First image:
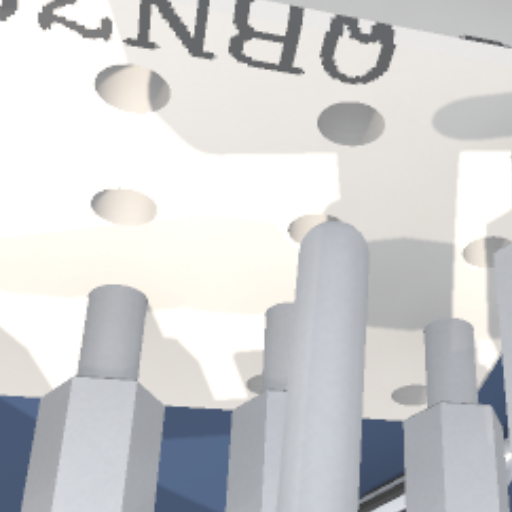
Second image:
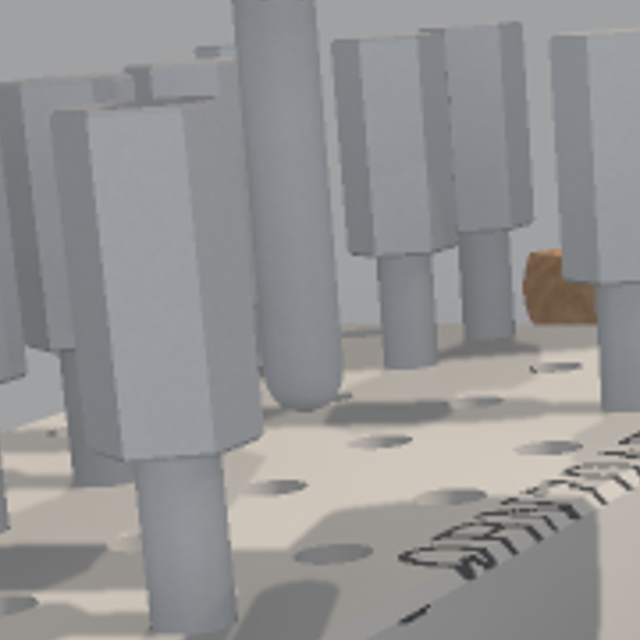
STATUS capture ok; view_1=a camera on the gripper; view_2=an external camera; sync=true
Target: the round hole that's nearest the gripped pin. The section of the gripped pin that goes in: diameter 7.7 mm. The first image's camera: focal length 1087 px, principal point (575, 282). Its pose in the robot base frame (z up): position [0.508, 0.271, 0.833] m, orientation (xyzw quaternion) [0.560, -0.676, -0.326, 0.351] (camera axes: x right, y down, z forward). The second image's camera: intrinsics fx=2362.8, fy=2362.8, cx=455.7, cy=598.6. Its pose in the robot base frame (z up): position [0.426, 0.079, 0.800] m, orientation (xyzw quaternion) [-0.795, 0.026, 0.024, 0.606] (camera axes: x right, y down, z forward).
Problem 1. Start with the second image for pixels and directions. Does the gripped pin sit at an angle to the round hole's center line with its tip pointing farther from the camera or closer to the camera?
Closer

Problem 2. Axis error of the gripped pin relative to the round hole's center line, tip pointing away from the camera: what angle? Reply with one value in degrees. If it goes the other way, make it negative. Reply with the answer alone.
-3

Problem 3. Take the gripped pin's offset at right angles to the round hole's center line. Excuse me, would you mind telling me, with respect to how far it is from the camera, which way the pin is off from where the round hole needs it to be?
Too far from the camera

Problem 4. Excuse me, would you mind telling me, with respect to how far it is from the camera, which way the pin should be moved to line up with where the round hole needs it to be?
Nearer the camera

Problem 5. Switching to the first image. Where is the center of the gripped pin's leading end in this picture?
(336, 227)

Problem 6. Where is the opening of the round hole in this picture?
(351, 124)

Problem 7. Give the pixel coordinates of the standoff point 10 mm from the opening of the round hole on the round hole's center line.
(351, 190)

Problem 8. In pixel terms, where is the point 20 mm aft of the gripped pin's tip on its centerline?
(325, 384)

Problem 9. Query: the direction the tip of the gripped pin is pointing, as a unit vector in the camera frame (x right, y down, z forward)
[-0.07, -0.84, 0.54]

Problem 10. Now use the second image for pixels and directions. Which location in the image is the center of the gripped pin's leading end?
(306, 411)

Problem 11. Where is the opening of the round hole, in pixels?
(333, 554)

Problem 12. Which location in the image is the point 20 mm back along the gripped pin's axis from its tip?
(289, 200)

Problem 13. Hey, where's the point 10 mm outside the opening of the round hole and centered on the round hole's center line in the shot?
(324, 452)

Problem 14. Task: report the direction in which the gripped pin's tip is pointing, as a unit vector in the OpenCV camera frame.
[0.07, 0.97, 0.22]

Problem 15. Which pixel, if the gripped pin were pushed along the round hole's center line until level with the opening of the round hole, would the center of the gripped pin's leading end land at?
(319, 549)

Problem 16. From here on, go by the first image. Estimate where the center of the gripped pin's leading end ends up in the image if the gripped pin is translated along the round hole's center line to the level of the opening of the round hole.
(337, 135)

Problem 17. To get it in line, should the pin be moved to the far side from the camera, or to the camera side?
To the camera side, 2.1 mm.

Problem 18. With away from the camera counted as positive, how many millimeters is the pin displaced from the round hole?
2.1 mm
